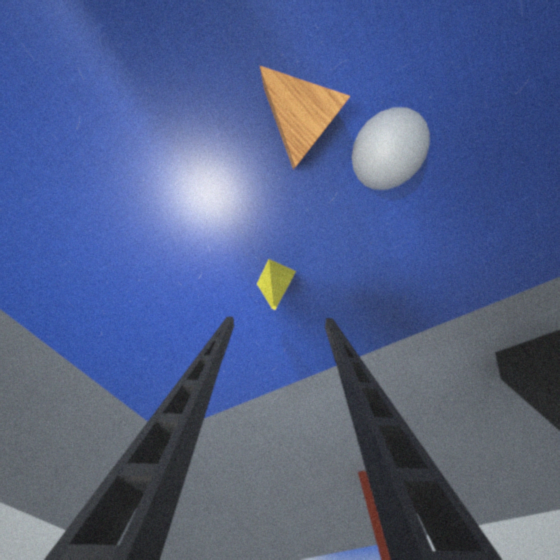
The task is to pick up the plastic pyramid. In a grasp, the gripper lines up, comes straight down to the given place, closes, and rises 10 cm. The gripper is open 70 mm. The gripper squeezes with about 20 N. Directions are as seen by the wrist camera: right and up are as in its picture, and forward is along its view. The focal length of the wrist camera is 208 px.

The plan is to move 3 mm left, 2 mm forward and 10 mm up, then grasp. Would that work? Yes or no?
No
